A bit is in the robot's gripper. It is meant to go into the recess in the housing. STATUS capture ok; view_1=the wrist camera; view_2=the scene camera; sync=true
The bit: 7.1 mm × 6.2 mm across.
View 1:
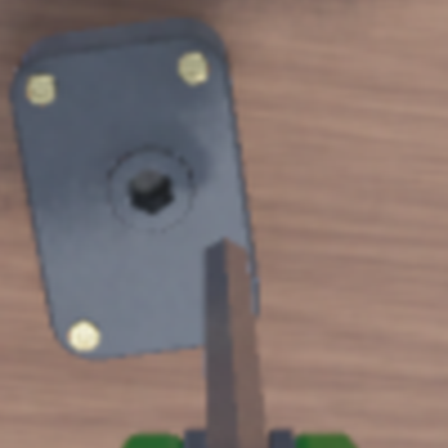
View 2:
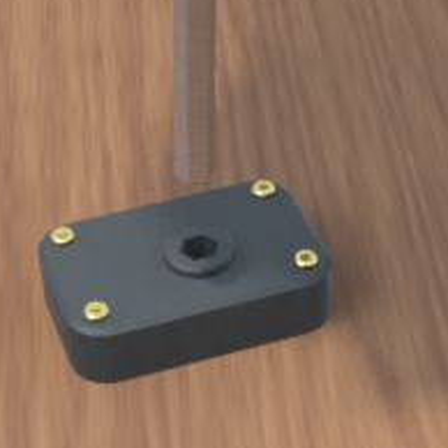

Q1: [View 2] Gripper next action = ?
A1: Swing the bit's rear end 2.5° left, pivoting on its tip. Twist it 7.7° counterclockwise, as seen from its rear end. Shift the bit 11.2 mm farther from the camera. Then push it straight in.
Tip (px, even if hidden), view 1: (224, 260)
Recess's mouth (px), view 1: (150, 192)
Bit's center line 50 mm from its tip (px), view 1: (233, 400)
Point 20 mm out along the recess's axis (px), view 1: (146, 234)
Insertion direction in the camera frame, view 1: [0.00, -0.25, 0.97]
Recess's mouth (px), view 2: (199, 247)
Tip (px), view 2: (194, 175)
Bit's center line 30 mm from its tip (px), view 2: (194, 29)
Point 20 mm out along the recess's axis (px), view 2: (194, 163)
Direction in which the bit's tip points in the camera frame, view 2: [-0.04, 0.75, 0.66]
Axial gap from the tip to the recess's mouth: 25.7 mm
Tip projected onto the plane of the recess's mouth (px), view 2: (200, 285)
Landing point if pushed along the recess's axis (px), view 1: (221, 202)
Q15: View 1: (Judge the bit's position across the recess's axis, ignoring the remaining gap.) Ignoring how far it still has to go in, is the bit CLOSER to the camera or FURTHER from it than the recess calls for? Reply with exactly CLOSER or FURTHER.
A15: FURTHER
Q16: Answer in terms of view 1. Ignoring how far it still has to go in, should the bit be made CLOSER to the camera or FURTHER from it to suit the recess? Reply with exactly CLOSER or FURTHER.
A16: CLOSER
